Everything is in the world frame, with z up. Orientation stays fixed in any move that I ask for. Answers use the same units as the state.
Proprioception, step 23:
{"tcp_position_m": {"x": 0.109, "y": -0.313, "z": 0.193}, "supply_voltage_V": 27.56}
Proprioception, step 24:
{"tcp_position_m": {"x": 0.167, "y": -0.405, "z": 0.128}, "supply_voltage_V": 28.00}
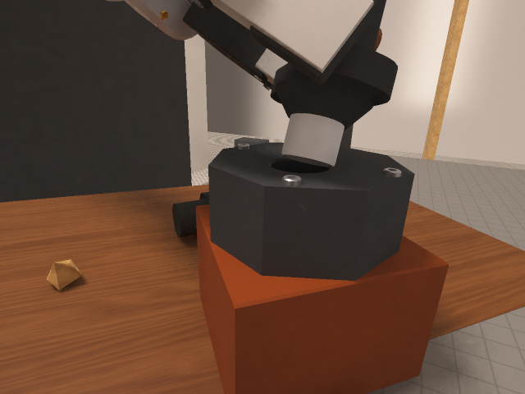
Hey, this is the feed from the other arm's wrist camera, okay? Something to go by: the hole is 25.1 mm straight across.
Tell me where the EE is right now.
{"x": 0.167, "y": -0.405, "z": 0.128}

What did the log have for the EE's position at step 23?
{"x": 0.109, "y": -0.313, "z": 0.193}
